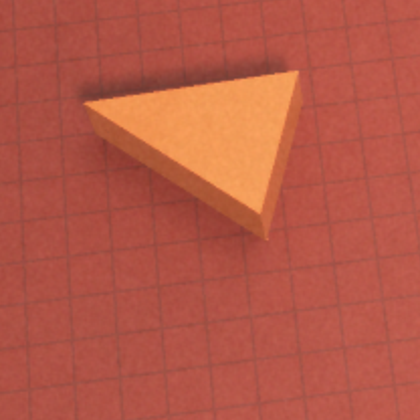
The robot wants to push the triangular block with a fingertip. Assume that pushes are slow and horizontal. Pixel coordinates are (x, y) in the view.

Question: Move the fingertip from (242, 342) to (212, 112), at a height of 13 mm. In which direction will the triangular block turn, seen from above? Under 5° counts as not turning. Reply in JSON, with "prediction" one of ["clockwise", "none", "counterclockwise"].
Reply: {"prediction": "counterclockwise"}
